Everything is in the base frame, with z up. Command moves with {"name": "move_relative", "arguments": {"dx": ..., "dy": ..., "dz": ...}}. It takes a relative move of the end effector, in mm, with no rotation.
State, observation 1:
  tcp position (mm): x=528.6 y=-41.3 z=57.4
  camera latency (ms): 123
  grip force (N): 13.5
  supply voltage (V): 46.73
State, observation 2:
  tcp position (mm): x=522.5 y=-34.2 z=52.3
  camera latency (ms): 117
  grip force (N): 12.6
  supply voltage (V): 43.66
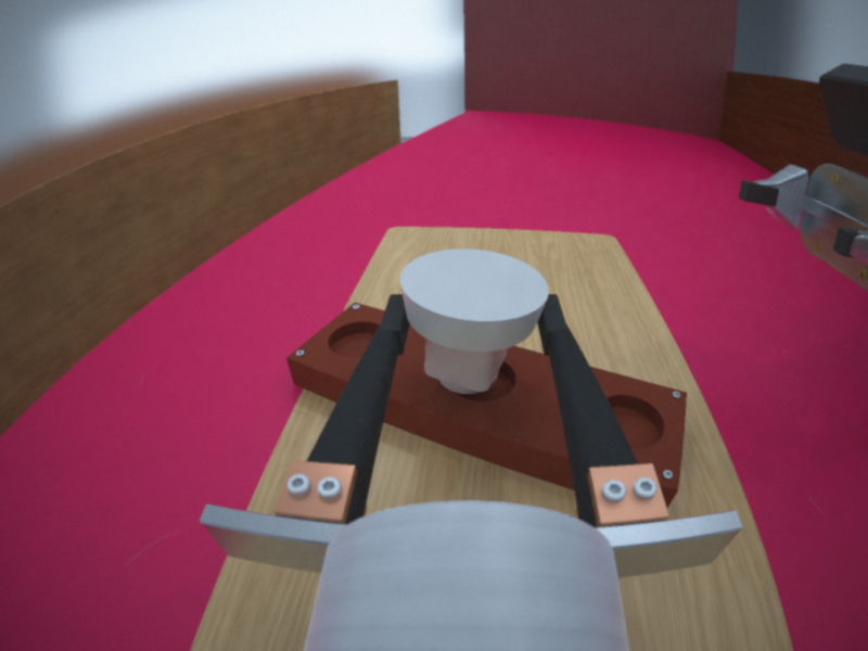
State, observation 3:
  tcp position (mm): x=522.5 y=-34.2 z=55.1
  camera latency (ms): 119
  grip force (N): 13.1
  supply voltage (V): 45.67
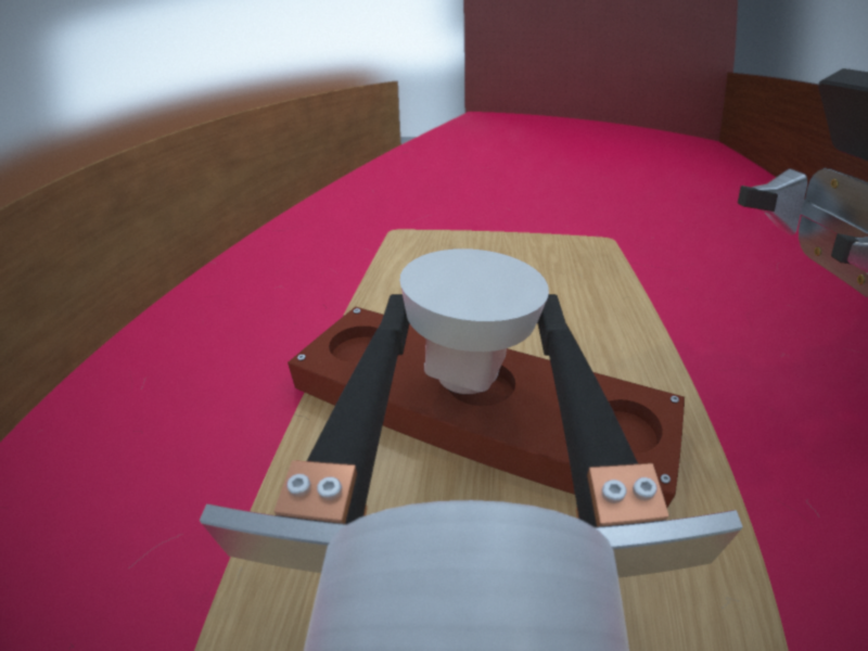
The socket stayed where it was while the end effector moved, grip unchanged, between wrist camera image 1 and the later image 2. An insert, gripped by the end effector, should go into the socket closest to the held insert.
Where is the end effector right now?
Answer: x=522.5 y=-34.2 z=55.1
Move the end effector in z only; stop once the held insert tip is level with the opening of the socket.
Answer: {"name": "move_relative", "arguments": {"dx": 0.0, "dy": 0.0, "dz": -3.8}}
